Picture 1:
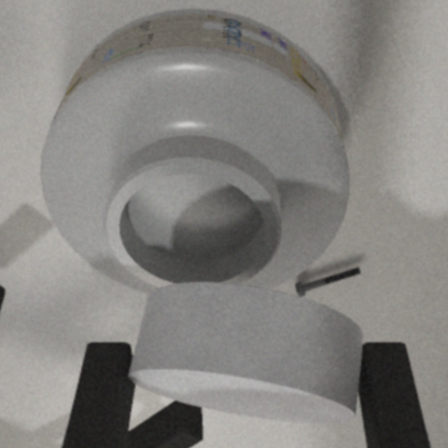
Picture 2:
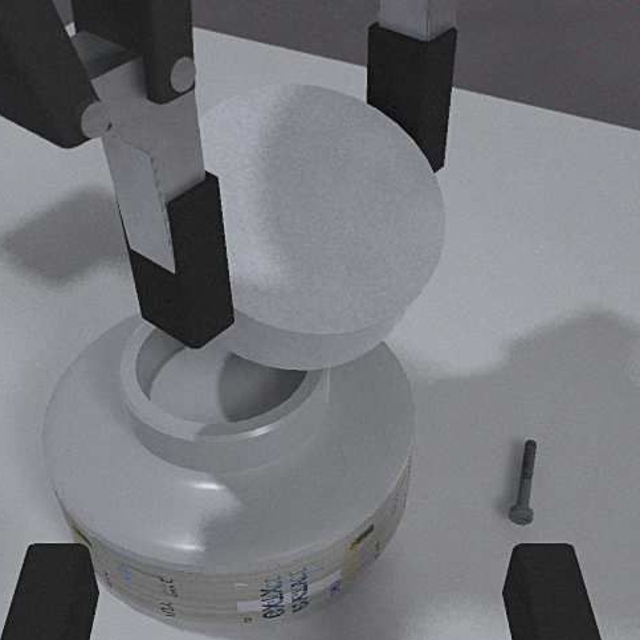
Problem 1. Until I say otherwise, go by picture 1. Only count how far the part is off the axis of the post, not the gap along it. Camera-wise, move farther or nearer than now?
Nearer

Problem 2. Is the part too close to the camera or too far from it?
Too far

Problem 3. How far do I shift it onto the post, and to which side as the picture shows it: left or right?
16.5 mm to the left

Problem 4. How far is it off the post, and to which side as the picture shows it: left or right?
16.5 mm to the right

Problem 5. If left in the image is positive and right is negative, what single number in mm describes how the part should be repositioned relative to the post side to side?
+16.5 mm

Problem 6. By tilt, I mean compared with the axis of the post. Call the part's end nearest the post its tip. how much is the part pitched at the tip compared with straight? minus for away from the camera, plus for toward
+26.3°

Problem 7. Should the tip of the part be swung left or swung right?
It should be swung left.

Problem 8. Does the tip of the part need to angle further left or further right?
Further left

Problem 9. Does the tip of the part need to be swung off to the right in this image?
No.
